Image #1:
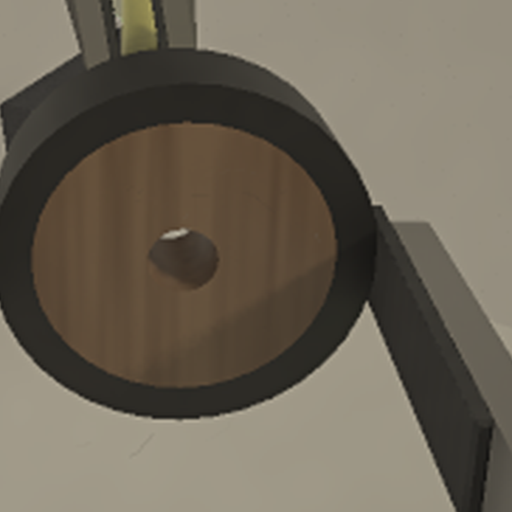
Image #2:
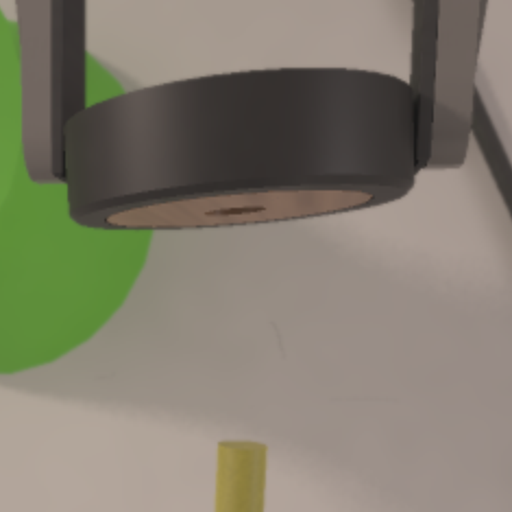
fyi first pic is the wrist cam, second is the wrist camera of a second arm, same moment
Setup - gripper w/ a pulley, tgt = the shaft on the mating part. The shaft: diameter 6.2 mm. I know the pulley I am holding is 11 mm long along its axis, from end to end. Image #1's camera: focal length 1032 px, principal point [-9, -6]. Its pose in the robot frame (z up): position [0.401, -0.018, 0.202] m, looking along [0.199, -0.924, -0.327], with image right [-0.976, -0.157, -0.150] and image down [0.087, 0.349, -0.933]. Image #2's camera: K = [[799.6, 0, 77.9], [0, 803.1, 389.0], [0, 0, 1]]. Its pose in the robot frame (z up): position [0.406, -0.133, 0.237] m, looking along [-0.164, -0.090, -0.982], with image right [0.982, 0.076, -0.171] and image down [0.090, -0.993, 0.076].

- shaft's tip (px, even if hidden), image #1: [145, 129]
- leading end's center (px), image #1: [169, 209]
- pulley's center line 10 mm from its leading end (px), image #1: [182, 258]
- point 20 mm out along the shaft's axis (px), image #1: [148, 201]
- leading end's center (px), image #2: [234, 211]
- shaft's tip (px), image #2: [242, 444]
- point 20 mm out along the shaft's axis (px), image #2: [250, 283]
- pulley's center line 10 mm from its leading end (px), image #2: [231, 123]
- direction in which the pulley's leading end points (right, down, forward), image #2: [0.06, 0.99, 0.10]
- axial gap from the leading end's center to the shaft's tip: 28.3 mm
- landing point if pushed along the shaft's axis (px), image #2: [223, 448]
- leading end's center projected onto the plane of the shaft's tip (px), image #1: [160, 104]

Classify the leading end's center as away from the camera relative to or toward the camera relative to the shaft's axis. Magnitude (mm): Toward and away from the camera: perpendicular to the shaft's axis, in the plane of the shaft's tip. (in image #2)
toward, 3.6 mm

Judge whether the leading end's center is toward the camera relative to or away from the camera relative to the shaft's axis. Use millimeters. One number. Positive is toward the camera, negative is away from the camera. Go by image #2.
3.6

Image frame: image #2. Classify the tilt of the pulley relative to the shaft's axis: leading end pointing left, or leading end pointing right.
right

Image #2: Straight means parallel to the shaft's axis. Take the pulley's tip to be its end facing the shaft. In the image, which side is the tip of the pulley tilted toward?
Right

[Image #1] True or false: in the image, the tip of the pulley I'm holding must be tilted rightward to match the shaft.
True

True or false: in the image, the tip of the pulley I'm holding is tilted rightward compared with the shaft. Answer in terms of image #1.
False

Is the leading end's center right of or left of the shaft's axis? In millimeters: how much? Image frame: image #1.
right, 2.2 mm

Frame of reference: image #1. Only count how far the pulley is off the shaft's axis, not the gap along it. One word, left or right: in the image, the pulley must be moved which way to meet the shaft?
left
